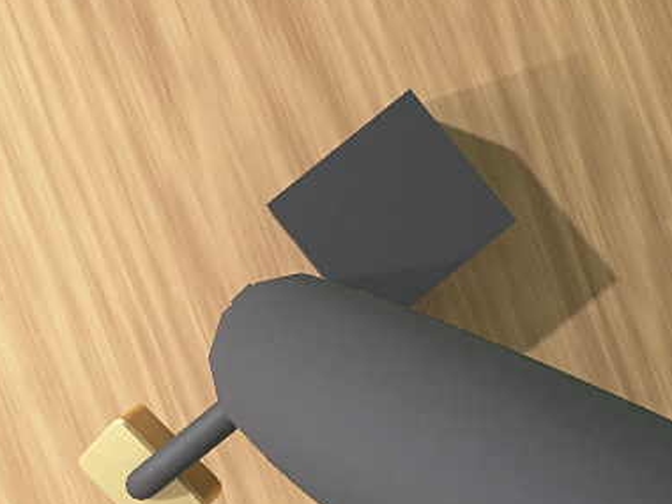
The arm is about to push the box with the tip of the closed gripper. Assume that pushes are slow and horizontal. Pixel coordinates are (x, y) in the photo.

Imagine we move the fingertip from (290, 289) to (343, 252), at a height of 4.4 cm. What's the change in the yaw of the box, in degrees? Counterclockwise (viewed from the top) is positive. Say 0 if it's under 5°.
0
